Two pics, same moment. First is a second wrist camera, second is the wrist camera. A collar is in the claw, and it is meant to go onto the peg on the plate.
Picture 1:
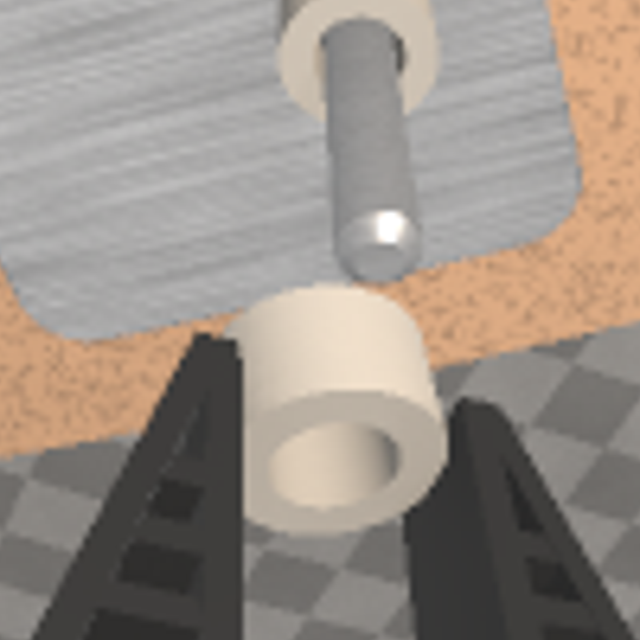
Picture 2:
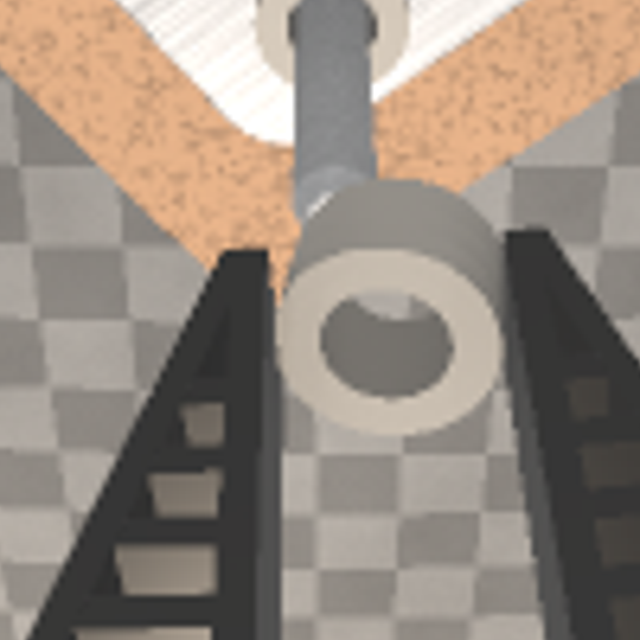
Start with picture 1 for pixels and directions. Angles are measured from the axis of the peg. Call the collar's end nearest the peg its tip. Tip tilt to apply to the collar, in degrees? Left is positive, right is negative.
-6°
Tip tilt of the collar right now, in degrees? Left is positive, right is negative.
+6°
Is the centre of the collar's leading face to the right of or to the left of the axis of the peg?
Left
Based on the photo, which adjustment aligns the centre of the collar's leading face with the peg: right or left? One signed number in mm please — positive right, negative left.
+6.8
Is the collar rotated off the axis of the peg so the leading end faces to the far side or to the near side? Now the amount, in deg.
7° to the near side
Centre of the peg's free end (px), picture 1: (380, 261)
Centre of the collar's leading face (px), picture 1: (315, 361)
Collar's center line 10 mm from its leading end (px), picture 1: (330, 443)
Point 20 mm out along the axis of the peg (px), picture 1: (393, 394)
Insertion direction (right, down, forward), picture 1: [-0.03, -0.52, 0.85]
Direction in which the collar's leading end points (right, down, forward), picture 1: [-0.13, -0.61, 0.78]
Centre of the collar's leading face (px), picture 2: (400, 268)
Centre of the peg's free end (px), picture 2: (335, 214)
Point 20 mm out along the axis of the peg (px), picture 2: (338, 336)
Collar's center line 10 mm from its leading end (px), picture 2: (389, 328)
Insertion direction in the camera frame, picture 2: [-0.04, -0.44, 0.90]
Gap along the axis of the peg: 14.2 mm
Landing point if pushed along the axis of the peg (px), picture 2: (393, 186)
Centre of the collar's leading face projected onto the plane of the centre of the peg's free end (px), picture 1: (312, 269)
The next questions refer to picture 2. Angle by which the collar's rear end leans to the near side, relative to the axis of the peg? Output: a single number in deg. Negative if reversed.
+4
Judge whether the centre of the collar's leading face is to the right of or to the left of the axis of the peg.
Right
